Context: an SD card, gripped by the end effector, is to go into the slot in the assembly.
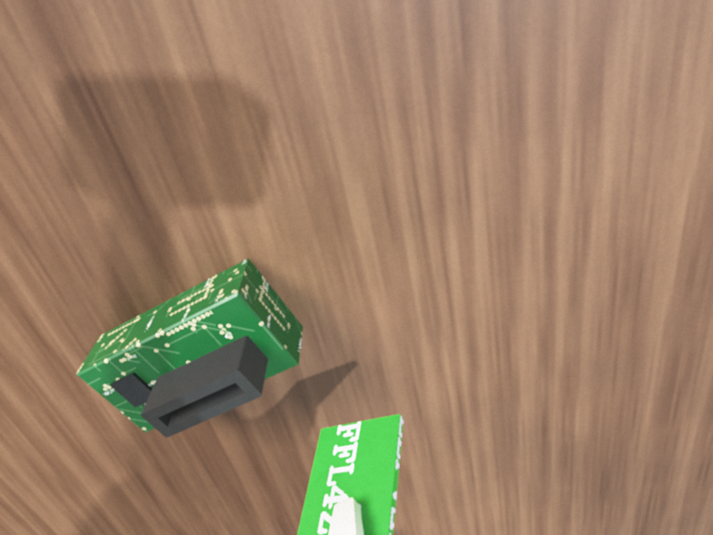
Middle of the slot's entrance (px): (200,405)
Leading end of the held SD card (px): (361,423)
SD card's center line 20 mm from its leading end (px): (349,498)
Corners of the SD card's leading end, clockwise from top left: (321,428), (399,413), (403,418), (325,432)
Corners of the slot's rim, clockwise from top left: (157,417), (235,382), (245,392), (167,426)
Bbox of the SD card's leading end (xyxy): [321, 413, 403, 432]
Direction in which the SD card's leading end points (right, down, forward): [0.15, -0.65, 0.74]
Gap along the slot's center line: 4.4 mm
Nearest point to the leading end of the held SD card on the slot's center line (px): (196,418)
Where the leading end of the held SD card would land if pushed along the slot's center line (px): (360,410)
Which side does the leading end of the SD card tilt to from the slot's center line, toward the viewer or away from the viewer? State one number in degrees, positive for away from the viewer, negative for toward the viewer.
-10.5
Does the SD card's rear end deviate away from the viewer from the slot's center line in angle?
Yes
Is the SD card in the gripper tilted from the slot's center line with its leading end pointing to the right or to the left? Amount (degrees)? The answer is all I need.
Right, 7.9°
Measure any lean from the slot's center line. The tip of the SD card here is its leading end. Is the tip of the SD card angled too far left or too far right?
Too far right
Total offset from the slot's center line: 42.9 mm
